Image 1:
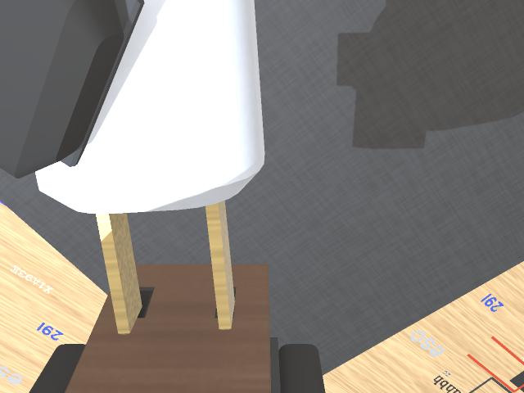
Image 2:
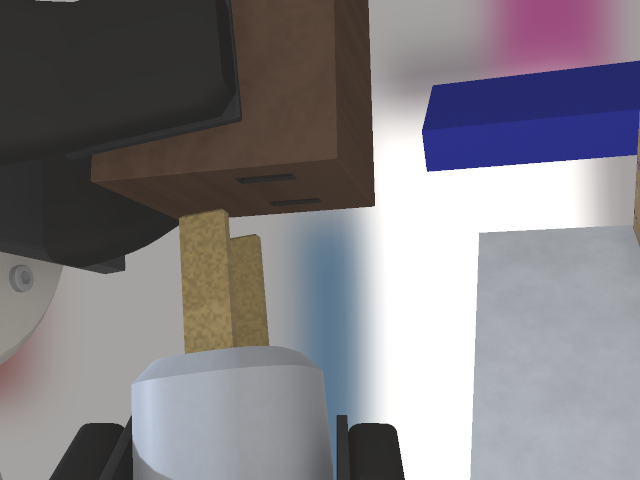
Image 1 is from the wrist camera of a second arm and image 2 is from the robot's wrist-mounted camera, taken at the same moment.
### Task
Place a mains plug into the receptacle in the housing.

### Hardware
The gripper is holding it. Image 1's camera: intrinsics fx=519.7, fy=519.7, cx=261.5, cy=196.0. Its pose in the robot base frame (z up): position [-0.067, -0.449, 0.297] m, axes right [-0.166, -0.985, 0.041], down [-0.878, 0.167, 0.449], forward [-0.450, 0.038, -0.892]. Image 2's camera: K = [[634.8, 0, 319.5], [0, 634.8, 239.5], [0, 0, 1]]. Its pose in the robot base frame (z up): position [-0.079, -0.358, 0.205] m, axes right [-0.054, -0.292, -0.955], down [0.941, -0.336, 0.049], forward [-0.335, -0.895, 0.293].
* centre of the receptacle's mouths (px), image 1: [183, 301]
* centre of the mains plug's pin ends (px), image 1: [179, 319]
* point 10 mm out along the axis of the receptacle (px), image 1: [178, 244]
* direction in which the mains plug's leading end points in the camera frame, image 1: [0.07, 0.94, 0.33]
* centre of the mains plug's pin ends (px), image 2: [222, 226]
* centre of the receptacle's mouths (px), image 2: [281, 191]
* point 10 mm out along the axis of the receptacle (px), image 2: [282, 264]
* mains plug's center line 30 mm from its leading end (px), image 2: [236, 450]
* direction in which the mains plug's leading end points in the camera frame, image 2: [-0.10, -0.95, 0.28]
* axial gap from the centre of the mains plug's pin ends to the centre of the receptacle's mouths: 4.0 mm
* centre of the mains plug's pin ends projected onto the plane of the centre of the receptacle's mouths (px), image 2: [222, 198]
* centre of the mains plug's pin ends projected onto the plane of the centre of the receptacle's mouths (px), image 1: [181, 343]

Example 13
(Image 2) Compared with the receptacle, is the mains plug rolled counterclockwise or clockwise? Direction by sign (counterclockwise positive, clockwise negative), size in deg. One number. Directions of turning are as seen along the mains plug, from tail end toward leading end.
-1

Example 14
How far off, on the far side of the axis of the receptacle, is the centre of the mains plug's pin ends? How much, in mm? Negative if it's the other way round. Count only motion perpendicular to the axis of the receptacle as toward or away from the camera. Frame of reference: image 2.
4.2

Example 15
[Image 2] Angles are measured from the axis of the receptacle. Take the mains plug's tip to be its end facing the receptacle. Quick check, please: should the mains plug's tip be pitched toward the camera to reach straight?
Yes

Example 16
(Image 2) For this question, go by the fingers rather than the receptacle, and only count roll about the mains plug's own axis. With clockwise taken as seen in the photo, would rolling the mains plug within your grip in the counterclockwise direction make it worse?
Yes

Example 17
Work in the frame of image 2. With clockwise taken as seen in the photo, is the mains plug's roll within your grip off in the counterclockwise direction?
Yes

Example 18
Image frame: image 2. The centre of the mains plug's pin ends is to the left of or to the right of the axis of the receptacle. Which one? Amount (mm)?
left, 8.1 mm

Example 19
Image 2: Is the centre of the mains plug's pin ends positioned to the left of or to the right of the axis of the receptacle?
left

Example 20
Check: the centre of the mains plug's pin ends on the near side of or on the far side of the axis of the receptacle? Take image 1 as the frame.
near side

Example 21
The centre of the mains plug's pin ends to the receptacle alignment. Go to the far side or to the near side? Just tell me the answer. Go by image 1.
far side
